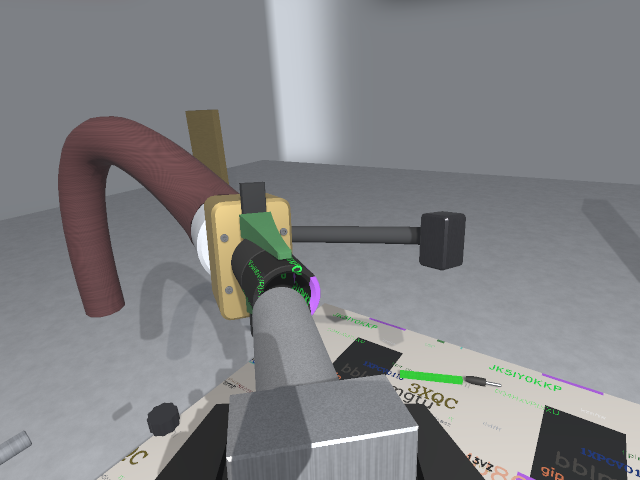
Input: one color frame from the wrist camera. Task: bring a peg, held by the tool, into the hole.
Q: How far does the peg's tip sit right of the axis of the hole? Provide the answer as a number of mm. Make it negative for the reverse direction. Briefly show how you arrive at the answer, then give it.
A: Tip at (280, 311), hole at (288, 299)
Gap along the axis ≈ 11.6 mm
Pushed straight in, it lands at (272, 301)
Its miss has a component of 15.3 px left
Scale that way ≈ 2.07 px/mm
Offset = 15.3 / 2.07 = 7.4 mm
=> -7.4
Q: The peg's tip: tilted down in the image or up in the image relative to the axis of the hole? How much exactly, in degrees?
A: Down, 4°
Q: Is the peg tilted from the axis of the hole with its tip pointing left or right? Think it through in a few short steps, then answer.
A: Tip at (280, 311)
50 mm back along its center line: (294, 374)
If it were straight, that would be at (324, 378)
The difference has a component of 29.7 px left
At about 3.03 px/mm, that's 29.7 / 3.03 = 9.8 mm
Its back end leans asin(9.8 / 50) = 11° that way, so its tip points right
=> Right
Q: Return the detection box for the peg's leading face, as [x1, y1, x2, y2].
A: [256, 289, 302, 333]
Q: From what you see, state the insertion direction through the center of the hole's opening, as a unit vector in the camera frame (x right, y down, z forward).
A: [-0.38, -0.26, 0.89]
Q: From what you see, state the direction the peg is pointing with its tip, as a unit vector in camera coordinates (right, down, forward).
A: [-0.19, -0.21, 0.96]
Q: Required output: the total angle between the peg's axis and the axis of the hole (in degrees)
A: 12°
